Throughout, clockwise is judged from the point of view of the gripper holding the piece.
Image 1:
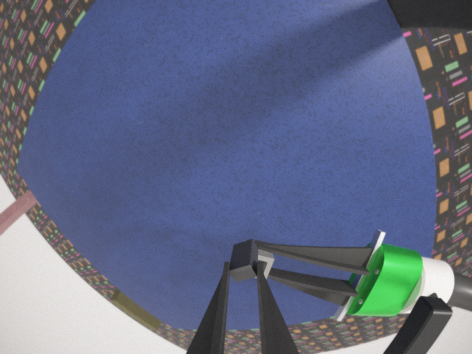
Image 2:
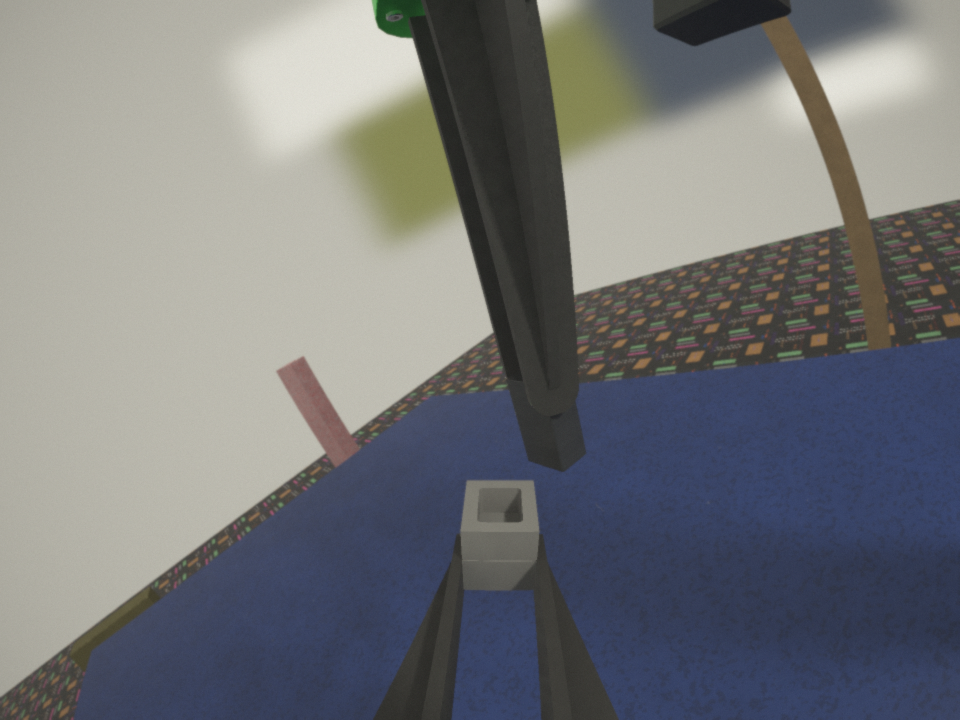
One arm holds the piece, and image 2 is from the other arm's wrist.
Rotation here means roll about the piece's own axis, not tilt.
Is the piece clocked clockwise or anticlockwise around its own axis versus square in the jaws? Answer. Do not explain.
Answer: anticlockwise
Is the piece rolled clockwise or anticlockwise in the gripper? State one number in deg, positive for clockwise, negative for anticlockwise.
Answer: -25.2
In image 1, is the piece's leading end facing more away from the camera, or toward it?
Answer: away
